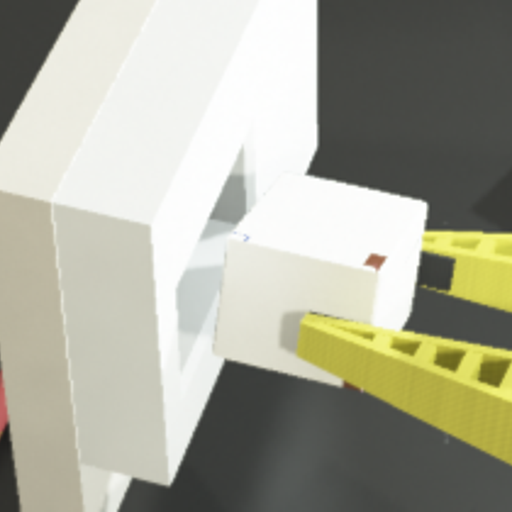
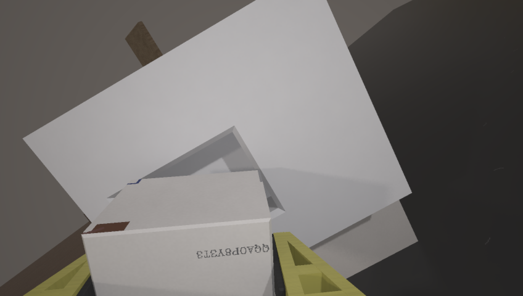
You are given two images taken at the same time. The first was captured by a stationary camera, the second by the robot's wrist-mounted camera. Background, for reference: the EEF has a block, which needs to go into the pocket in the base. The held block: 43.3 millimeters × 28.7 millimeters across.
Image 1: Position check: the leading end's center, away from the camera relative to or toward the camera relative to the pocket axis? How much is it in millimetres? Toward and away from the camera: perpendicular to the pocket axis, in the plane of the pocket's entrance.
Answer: 1.3 mm away
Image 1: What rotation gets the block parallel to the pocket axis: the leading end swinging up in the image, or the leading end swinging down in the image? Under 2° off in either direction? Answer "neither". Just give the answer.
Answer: neither
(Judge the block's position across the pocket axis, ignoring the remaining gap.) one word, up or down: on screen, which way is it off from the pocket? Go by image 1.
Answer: up
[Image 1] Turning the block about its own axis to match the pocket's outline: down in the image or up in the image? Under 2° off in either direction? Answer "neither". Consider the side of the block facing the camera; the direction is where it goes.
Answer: Down
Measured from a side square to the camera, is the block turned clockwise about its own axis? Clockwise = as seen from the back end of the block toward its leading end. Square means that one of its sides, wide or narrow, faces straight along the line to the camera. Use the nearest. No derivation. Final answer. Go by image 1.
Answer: No
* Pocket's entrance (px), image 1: [218, 257]
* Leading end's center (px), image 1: [247, 259]
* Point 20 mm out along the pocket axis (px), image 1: [302, 276]
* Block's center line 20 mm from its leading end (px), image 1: [331, 279]
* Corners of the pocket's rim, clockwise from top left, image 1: [251, 128], [254, 229], [184, 388], [178, 287]
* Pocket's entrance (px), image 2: [198, 205]
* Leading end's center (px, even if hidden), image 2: [201, 212]
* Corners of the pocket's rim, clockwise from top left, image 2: [114, 200], [232, 133], [278, 210], [168, 270]
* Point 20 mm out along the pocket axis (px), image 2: [191, 233]
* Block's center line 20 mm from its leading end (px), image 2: [193, 244]
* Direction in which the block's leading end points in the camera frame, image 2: [-0.08, -0.26, 0.96]
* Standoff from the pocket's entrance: 6.5 mm
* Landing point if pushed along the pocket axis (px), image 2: [202, 204]
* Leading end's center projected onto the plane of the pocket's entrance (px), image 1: [220, 253]
